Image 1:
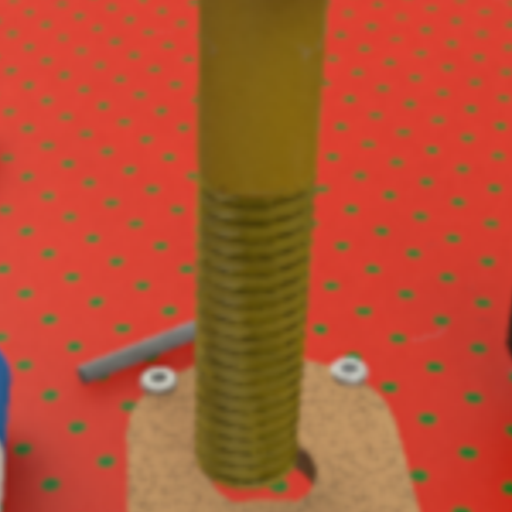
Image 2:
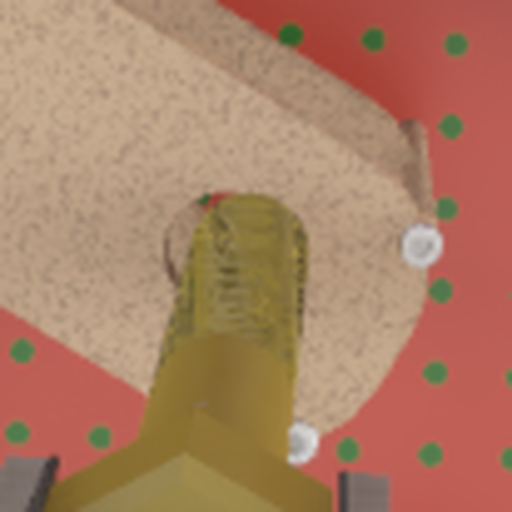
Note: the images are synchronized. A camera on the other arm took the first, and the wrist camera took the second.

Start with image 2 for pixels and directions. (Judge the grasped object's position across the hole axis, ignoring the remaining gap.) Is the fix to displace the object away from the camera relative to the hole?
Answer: Yes

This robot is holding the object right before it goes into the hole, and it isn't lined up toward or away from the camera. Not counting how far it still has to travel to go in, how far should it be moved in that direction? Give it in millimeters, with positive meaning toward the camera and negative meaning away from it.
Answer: -1.3 mm

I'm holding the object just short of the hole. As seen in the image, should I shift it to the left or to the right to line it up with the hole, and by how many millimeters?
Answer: To the left, 3.3 mm

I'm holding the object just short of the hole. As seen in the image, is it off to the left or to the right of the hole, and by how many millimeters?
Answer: To the right, 3.3 mm

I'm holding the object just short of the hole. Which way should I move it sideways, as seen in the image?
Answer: Left.
